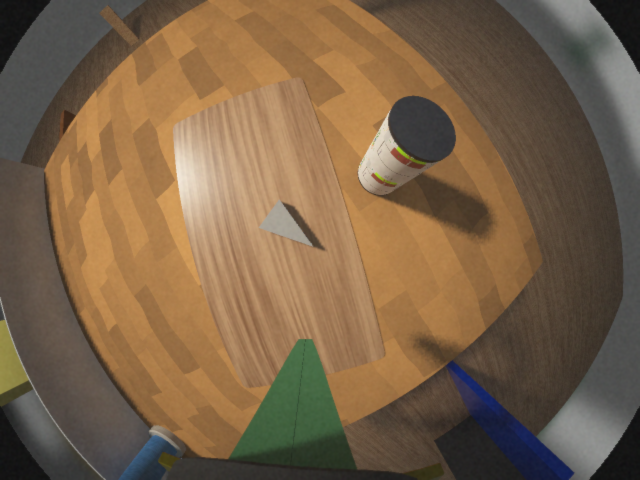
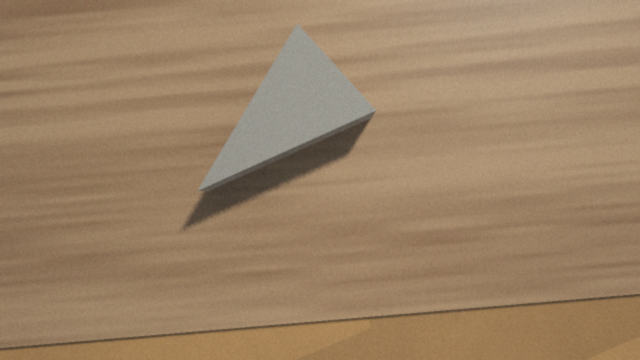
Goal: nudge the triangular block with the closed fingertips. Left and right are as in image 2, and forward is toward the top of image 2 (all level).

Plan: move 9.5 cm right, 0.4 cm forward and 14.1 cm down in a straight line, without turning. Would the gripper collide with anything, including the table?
Yes.
